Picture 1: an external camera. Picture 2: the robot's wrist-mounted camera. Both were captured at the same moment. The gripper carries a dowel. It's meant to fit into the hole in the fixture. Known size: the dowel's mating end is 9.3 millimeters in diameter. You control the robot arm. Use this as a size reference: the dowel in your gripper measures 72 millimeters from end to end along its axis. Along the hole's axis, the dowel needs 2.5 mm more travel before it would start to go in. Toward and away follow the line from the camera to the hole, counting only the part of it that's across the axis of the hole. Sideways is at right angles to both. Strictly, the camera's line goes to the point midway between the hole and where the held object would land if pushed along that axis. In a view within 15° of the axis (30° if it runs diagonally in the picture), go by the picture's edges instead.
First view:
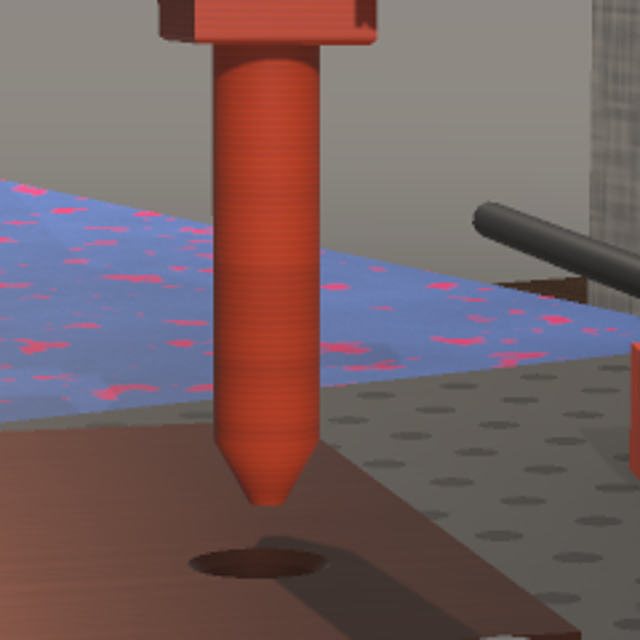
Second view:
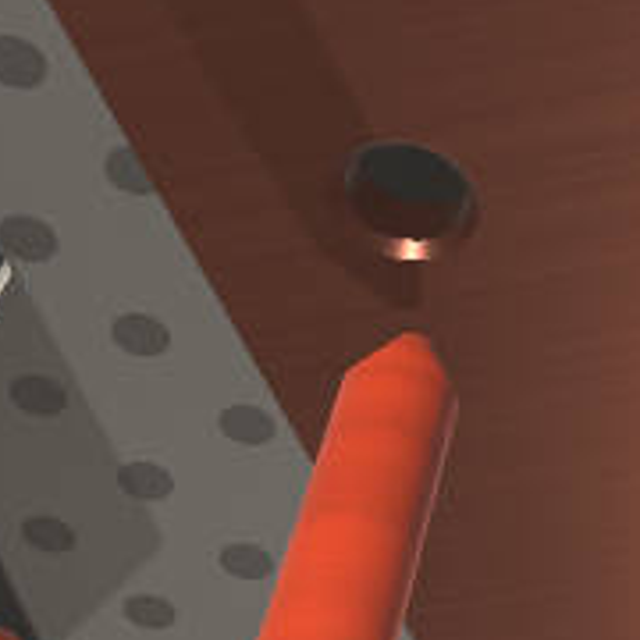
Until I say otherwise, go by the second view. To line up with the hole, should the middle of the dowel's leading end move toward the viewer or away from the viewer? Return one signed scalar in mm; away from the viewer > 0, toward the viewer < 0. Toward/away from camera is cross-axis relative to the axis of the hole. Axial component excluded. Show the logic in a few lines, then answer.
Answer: The second view: tip at (414, 346), hole at (403, 201)
The first view: tip at (266, 503), hole at (259, 563)
Let g be the gap along the axis, d the offset away from the second view's camera, and s the offset to the right in the second view
s ≈ 4.4 mm
In the second view it looks 10.9 mm out along the axis: 0.66 g + 0.75 d - 0.02 s = 10.9
In the first view it looks 5.3 mm out along the axis: 0.98 g + 0.2 d + 0.08 s = 5.3
Solving: g = 2.5 mm, d = 12.4 mm
So: -12.4
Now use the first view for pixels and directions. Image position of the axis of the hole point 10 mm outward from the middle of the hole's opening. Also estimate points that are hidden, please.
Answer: (258, 447)
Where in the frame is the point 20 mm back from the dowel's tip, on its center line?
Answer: (266, 277)
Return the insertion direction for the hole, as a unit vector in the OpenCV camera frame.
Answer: [-0.02, 0.98, 0.17]
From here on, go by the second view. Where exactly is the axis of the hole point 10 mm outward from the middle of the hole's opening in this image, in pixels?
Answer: (374, 285)
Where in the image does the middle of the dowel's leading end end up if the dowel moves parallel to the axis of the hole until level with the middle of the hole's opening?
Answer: (420, 325)
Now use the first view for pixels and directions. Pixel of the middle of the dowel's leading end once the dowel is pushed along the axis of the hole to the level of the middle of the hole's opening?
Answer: (267, 531)
